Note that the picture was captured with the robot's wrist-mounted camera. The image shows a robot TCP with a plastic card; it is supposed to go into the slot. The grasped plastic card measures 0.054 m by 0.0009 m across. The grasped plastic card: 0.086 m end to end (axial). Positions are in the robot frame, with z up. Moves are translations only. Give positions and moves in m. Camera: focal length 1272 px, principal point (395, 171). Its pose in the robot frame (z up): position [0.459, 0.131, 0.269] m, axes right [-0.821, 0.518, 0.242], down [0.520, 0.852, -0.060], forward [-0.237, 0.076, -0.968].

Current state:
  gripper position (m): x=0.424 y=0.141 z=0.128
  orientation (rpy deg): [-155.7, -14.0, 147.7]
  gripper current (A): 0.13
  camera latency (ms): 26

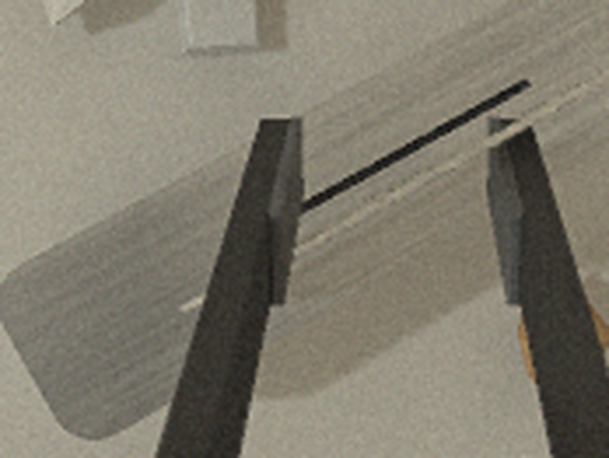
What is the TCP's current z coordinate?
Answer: 0.128 m
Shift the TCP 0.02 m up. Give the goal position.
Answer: x=0.424 y=0.141 z=0.148
